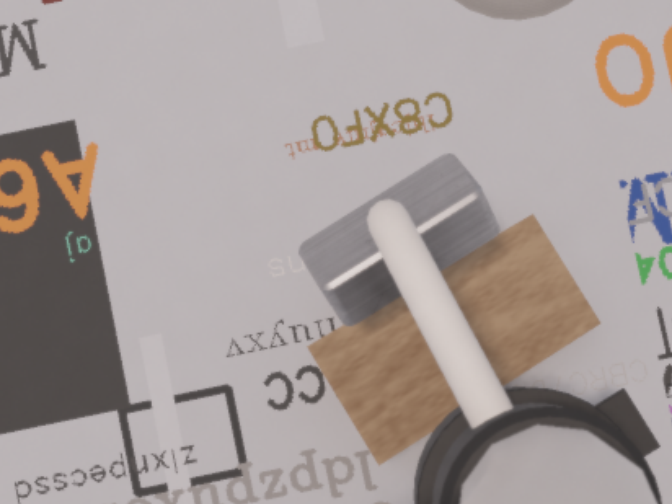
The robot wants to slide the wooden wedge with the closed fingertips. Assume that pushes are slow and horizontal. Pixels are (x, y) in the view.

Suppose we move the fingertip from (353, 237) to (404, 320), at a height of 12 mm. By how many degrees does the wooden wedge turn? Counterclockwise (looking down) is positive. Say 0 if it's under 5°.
0
